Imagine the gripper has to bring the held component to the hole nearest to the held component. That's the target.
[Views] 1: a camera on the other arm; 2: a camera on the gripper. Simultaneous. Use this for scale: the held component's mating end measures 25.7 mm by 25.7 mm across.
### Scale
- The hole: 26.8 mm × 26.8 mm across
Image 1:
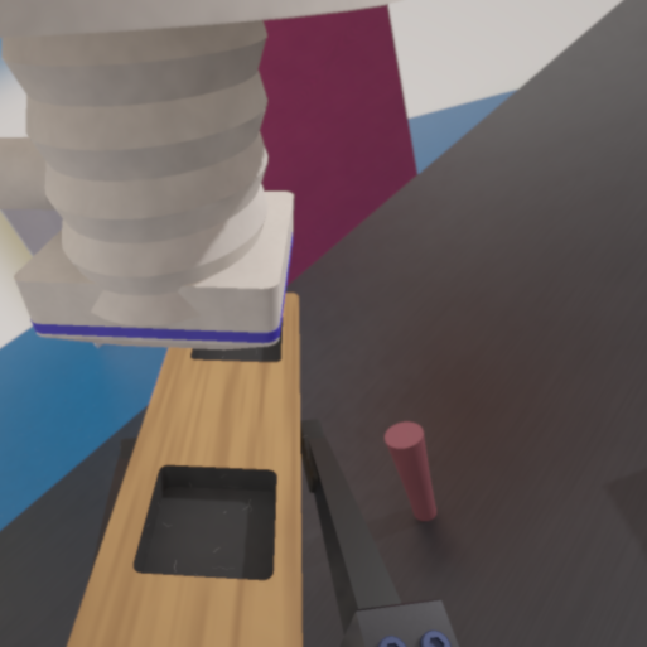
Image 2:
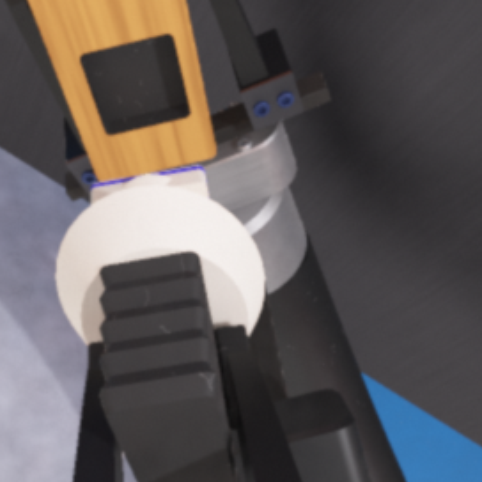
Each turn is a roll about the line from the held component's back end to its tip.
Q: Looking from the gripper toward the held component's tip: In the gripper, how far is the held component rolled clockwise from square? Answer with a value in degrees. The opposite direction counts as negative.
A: -6
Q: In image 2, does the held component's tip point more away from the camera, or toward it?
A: Away
